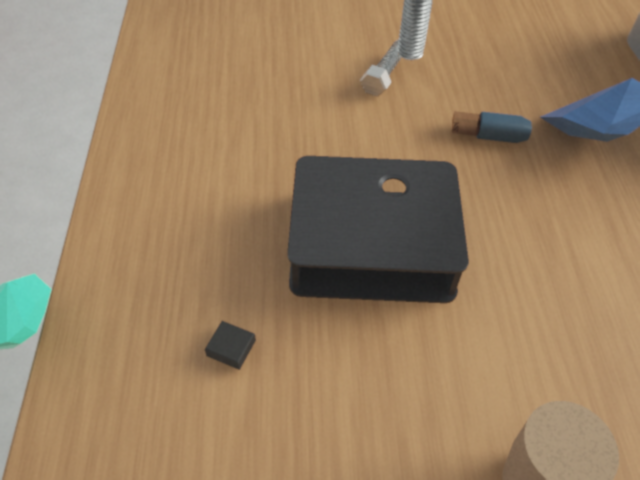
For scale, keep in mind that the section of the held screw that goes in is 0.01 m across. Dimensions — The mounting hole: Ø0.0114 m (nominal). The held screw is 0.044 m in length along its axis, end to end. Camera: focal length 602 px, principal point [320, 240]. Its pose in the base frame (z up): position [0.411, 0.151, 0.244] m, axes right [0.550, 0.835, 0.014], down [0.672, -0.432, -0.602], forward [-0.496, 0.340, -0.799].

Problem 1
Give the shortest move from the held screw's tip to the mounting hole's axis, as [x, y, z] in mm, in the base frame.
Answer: [-2.6, 5.9, 0.0]
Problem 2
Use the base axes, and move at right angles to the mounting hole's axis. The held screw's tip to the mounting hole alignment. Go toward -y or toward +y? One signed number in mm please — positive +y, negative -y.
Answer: 5.9
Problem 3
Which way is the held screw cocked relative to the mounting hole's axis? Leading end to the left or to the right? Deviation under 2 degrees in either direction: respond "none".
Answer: none
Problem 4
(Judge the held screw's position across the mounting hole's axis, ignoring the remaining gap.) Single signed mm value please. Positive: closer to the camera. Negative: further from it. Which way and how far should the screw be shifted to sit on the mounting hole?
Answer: -5.9
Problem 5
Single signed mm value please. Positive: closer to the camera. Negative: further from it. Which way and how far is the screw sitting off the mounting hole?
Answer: 5.9
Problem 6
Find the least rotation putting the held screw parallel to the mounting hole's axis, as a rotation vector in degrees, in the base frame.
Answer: [0, 0, 0]
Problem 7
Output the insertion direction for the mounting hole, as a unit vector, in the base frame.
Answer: [0.00, 0.00, -1.00]
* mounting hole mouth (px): [394, 185]
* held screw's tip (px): [410, 52]
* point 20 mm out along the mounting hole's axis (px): [399, 155]
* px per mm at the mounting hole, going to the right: 2.1
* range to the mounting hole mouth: 29.5 cm
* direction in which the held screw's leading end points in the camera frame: [-0.01, 0.60, 0.80]
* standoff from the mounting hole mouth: 79.4 mm
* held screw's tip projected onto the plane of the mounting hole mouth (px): [387, 193]
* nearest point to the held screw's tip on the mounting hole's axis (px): [417, 44]
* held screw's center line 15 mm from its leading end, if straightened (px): [415, 16]
